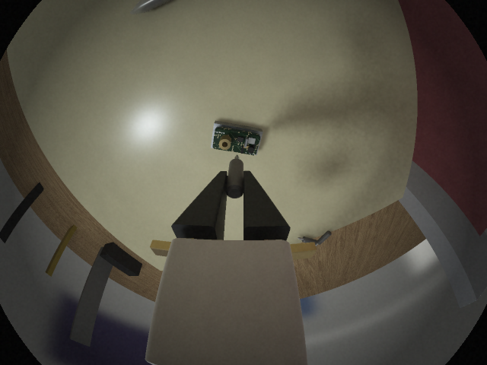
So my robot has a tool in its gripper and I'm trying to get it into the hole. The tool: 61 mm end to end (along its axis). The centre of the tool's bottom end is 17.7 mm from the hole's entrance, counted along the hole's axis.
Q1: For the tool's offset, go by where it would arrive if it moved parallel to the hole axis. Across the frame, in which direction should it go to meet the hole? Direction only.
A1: left

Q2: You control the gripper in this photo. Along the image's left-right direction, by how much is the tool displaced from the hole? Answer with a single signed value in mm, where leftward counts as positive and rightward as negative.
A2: -14.1 mm

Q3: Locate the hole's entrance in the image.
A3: (224, 144)

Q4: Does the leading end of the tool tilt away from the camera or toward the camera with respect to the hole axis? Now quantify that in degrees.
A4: 1° toward

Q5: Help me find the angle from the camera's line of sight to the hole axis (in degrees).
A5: 24

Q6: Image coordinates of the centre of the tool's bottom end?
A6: (237, 154)

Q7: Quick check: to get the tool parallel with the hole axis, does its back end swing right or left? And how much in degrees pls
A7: 2° right

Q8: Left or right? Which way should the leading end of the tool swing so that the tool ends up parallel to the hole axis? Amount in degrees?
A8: 2° left

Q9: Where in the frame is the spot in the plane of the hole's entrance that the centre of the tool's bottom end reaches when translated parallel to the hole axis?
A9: (237, 147)

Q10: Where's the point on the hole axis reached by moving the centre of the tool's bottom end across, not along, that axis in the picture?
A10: (223, 151)

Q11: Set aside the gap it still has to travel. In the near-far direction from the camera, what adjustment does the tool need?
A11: Move it nearer the camera.

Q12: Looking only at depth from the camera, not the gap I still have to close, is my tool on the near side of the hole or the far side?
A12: It's on the far side.

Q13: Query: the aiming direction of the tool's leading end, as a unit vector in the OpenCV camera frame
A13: [0.00, -0.60, 0.80]

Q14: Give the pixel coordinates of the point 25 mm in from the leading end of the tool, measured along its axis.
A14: (236, 167)
